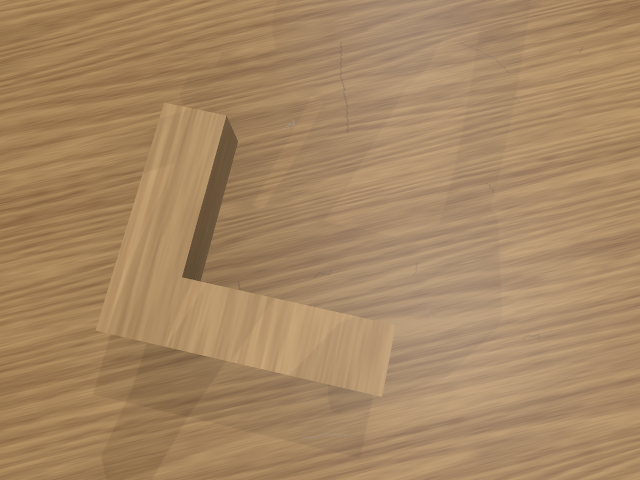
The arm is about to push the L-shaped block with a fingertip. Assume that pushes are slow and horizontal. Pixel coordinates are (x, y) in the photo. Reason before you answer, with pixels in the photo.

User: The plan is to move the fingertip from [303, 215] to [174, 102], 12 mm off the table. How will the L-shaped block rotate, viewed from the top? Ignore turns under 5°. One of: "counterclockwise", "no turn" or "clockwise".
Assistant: Center of mass: [223, 276]
Looking along the push, its line passes 40 mm right of the center of mass.
Pushing on the right turns it counterclockwise.
Answer: counterclockwise
